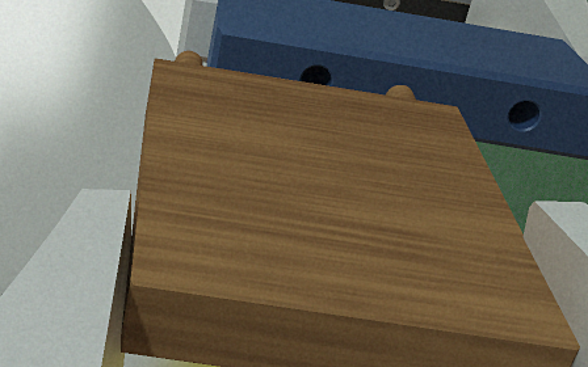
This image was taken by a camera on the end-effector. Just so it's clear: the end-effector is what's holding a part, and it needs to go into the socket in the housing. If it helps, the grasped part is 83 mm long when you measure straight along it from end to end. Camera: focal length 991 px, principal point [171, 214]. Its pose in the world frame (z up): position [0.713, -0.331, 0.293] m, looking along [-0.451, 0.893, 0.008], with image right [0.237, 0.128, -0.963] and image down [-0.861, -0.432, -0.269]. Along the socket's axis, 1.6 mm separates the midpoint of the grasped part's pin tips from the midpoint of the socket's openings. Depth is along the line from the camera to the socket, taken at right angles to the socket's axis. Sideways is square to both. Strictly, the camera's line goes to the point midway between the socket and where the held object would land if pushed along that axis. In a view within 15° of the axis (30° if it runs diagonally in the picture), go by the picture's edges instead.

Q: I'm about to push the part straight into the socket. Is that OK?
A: No. Swing the part's tail end 4.7° toward the camera, pivoting on its tip. Move the part 22 mm right and 13 mm away from the camera. Then slide it straight in.

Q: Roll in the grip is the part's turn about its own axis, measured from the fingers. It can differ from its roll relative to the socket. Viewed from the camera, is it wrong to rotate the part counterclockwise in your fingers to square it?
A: No

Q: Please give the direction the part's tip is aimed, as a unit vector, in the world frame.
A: [0.07, 0.99, 0.12]

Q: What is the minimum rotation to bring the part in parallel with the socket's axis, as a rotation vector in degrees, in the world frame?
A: [-3, 0, 4]

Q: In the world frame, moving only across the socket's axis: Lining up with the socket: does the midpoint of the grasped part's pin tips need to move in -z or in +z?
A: -z

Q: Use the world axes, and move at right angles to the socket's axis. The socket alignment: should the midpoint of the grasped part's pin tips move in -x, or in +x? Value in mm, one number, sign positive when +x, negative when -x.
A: 2

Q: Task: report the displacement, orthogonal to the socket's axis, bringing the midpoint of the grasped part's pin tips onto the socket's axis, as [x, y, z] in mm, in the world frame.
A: [2.1, 1.9, -25.3]
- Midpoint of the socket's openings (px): [420, 98]
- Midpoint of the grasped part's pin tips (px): [294, 79]
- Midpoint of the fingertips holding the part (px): [326, 239]
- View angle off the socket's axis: 22.7°
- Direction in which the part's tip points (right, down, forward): [0.03, -0.52, 0.85]
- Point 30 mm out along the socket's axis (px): [450, 159]
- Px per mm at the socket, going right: 5.3
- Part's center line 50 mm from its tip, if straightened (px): [312, 189]
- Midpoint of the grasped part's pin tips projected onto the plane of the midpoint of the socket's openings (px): [293, 77]
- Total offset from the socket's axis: 25 mm
